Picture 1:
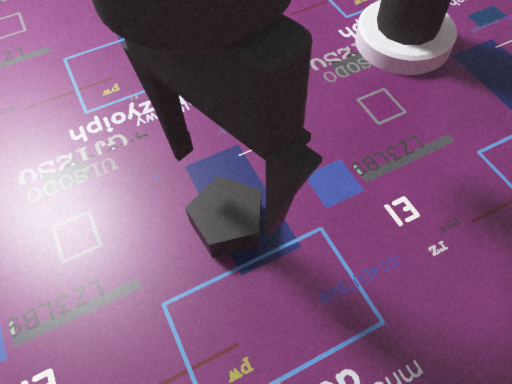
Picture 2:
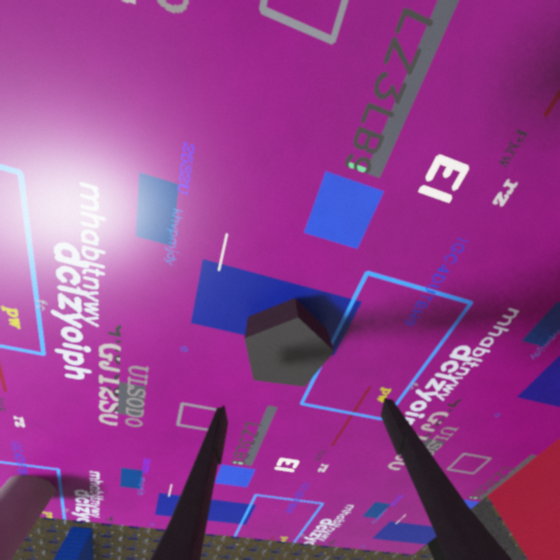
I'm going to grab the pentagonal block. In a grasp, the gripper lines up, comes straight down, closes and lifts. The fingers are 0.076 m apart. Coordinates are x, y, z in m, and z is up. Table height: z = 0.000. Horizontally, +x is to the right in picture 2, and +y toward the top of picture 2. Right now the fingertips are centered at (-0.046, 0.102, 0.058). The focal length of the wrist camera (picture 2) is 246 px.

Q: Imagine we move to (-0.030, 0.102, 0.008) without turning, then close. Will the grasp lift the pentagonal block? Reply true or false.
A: false

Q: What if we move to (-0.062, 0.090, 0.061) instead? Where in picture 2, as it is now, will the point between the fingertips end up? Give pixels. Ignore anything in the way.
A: (272, 433)

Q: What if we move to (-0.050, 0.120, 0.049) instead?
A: (296, 369)

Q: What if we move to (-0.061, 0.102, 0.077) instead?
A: (274, 452)
